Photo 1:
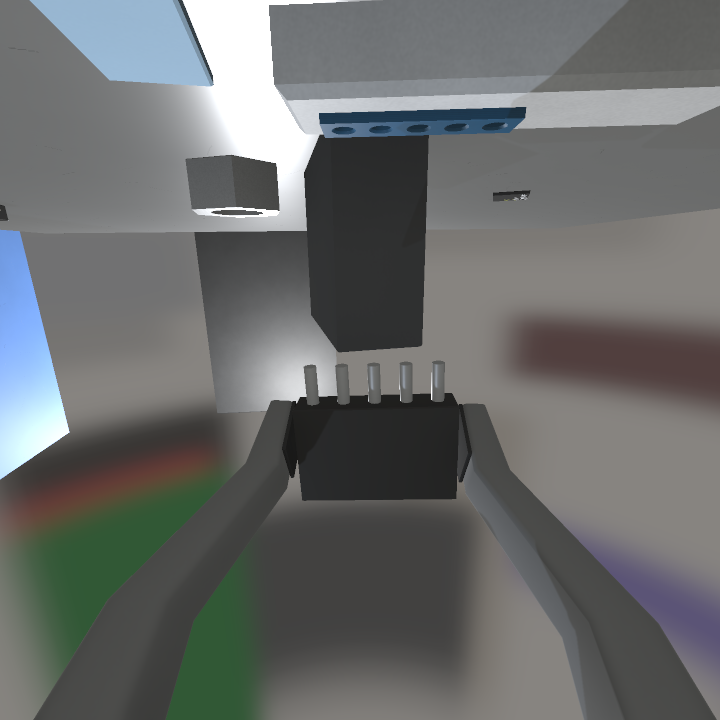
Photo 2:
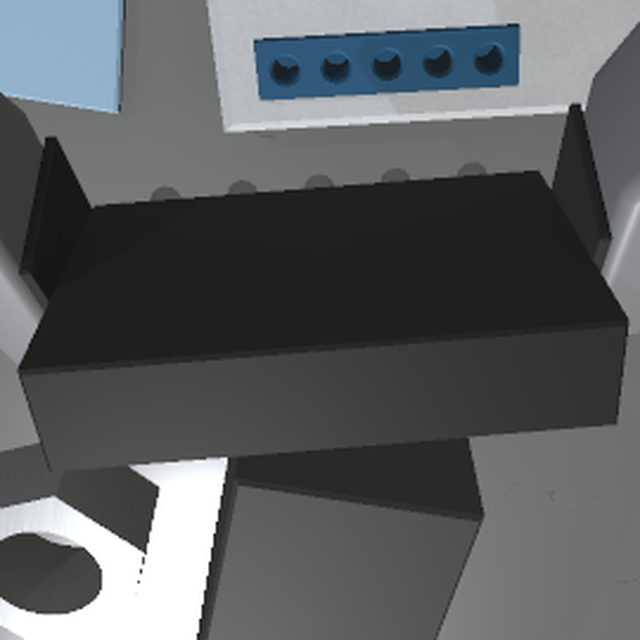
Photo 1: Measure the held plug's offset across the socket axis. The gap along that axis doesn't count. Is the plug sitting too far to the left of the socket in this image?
Yes

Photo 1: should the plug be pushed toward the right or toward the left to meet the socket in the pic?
toward the right

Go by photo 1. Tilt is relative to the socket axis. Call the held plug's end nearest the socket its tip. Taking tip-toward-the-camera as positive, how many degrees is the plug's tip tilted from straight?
2 degrees

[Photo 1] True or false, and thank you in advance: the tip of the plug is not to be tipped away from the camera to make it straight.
False

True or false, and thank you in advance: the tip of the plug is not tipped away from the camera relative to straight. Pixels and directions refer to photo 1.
True

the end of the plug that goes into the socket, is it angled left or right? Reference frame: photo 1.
left

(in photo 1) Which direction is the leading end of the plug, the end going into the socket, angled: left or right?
left

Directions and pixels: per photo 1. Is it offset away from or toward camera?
Toward

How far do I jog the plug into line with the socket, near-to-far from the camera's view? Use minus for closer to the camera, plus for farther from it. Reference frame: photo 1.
+2 mm
